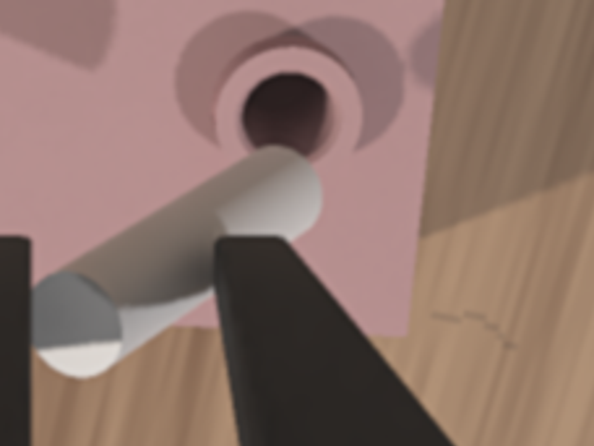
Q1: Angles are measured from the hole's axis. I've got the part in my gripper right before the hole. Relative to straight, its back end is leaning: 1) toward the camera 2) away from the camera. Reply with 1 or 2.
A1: 1
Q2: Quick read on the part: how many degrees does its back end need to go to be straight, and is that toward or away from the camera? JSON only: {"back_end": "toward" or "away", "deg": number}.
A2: {"back_end": "away", "deg": 11}
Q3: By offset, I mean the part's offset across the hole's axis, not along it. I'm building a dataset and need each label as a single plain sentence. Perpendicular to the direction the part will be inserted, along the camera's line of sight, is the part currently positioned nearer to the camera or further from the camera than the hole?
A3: It is positioned further from the camera.
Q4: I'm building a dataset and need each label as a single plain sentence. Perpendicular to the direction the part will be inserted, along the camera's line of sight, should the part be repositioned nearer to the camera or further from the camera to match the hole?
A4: It should be repositioned nearer to the camera.
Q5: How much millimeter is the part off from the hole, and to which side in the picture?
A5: 2.2 mm to the left
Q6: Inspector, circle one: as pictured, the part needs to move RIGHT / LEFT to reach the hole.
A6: Right
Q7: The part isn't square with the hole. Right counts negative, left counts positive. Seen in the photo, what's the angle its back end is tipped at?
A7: 27°
